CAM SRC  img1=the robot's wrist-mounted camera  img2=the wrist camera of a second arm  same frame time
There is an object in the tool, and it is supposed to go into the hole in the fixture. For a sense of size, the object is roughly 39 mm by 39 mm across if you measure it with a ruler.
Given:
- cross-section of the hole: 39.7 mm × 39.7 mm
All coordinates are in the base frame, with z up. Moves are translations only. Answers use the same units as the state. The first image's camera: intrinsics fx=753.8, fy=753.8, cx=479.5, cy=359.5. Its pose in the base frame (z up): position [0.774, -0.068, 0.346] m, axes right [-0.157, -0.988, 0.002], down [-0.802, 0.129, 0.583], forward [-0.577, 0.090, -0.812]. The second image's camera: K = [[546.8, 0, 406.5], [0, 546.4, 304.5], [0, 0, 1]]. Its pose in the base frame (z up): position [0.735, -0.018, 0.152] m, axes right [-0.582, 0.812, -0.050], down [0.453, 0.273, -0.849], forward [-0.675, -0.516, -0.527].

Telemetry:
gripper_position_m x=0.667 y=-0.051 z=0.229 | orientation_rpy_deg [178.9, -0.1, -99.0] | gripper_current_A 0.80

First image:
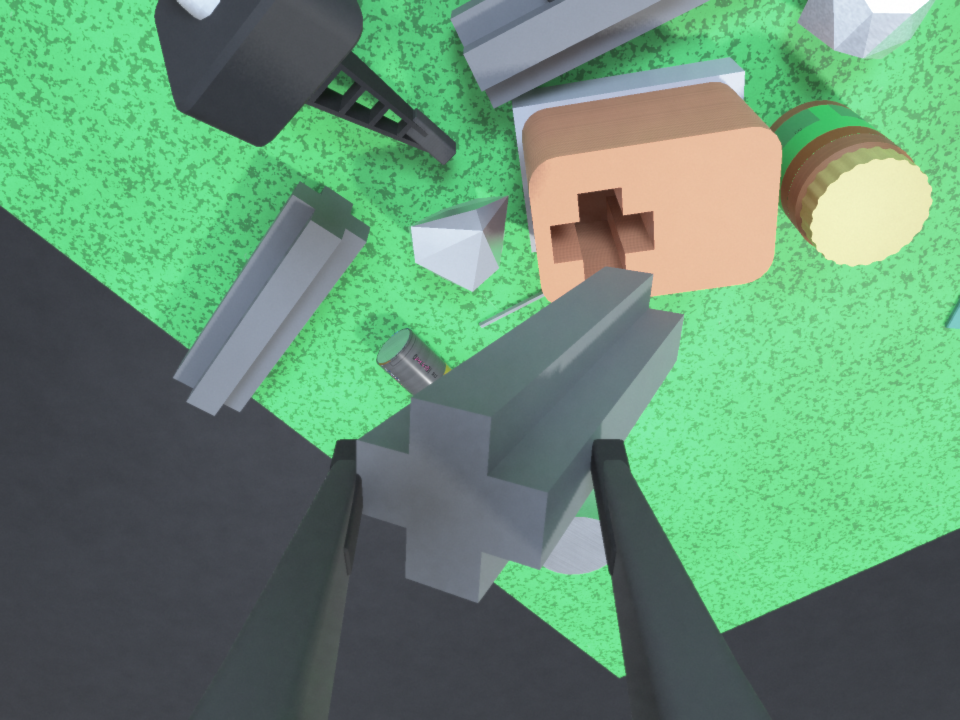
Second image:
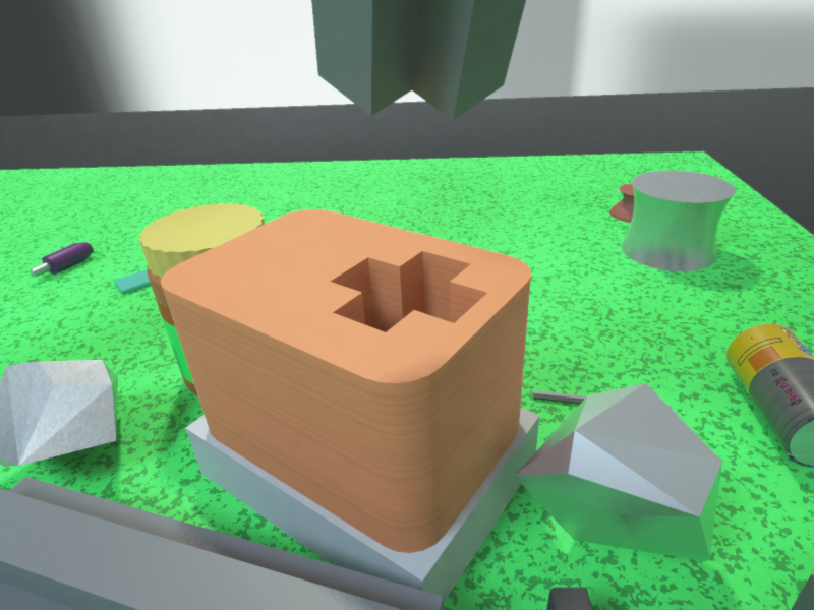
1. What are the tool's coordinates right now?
x=0.667 y=-0.051 z=0.229

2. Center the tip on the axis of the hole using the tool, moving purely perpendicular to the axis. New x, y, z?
x=0.672 y=-0.052 z=0.229
